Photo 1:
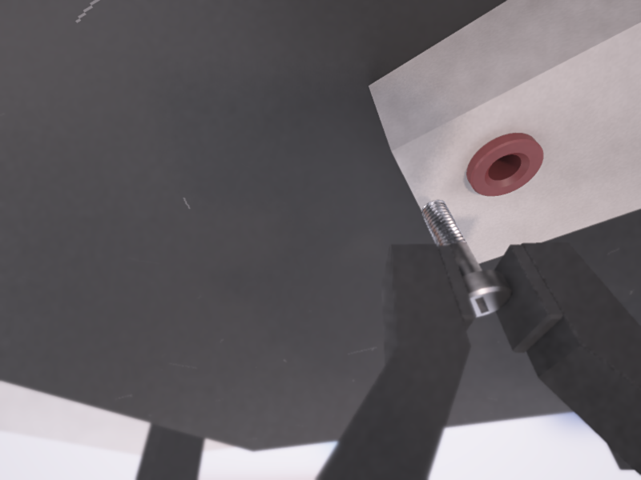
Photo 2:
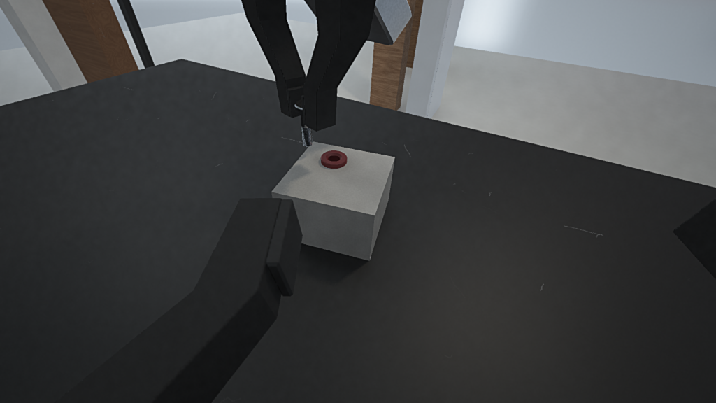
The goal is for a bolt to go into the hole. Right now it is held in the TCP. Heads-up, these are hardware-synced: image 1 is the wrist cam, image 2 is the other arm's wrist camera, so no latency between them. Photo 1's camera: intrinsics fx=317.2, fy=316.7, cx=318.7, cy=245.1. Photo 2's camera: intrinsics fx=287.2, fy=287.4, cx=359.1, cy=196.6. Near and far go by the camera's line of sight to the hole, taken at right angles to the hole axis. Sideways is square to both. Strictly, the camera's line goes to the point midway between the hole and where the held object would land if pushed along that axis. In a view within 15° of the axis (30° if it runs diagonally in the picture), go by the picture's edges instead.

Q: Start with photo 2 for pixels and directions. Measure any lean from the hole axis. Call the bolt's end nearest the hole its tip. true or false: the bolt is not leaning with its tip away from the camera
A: false
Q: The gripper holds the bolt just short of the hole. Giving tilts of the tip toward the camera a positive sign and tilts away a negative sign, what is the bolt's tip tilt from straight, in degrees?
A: -5°
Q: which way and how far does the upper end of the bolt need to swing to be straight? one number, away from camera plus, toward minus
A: +5°
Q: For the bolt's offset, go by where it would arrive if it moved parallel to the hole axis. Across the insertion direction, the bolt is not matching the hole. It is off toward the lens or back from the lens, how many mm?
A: Back from the lens, 9 mm.
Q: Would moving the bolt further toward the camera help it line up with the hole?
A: Yes
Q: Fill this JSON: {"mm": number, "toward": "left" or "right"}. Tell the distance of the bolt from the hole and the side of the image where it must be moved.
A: {"mm": 16, "toward": "right"}
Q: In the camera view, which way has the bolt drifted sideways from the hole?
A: To the left
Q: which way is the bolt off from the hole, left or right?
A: left
